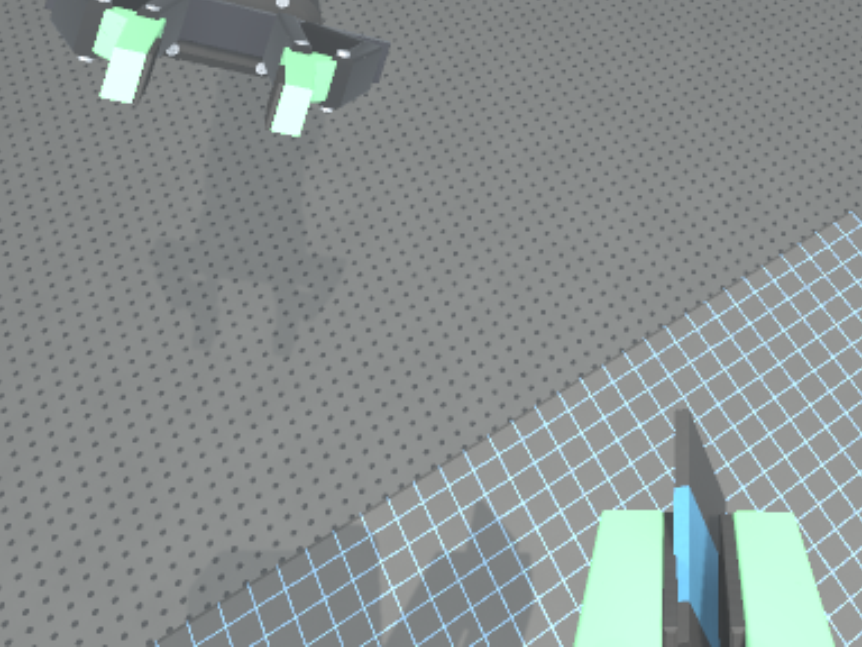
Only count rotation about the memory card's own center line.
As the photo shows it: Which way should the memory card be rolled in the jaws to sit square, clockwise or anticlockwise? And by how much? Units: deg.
Clockwise, 16°
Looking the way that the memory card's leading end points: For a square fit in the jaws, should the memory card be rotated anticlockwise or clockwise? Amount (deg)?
Clockwise, 16°
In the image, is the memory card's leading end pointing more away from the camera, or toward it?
Away
